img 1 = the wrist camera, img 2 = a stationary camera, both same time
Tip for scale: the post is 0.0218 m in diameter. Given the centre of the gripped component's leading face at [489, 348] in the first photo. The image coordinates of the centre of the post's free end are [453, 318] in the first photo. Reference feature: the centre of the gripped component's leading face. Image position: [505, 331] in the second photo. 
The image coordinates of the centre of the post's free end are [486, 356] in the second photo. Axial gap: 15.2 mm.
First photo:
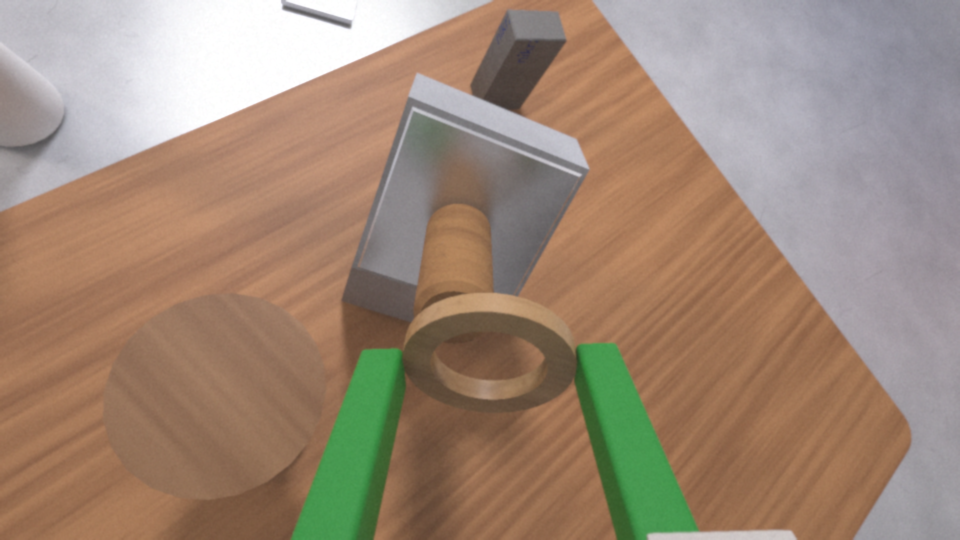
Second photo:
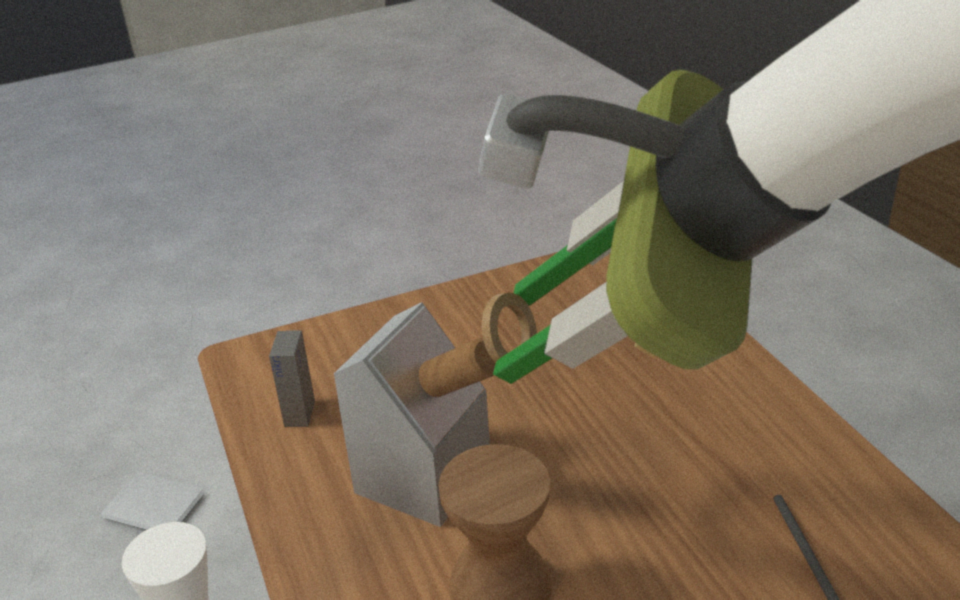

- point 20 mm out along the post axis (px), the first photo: [450, 372]
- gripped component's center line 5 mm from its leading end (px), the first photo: [488, 366]
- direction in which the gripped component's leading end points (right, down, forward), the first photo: [0.06, -0.70, 0.71]
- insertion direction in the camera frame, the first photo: [-0.01, -0.56, 0.83]
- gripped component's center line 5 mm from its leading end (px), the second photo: [513, 330]
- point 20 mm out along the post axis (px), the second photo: [512, 346]
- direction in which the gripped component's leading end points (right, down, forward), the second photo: [-0.77, 0.15, 0.62]
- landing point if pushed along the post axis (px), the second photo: [486, 339]
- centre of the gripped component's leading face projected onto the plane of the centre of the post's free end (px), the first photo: [488, 309]

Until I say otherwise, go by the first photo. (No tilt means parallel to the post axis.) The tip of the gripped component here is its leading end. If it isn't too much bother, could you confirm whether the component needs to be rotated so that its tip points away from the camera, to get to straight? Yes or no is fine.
Yes

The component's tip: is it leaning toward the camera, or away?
toward

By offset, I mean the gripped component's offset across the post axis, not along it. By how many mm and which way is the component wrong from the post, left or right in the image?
9.1 mm right

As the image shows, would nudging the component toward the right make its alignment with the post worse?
Yes

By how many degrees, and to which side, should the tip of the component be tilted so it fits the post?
4° to the left

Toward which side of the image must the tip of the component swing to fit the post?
Left

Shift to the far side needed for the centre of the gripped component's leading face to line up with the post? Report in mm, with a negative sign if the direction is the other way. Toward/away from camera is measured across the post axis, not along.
3.2
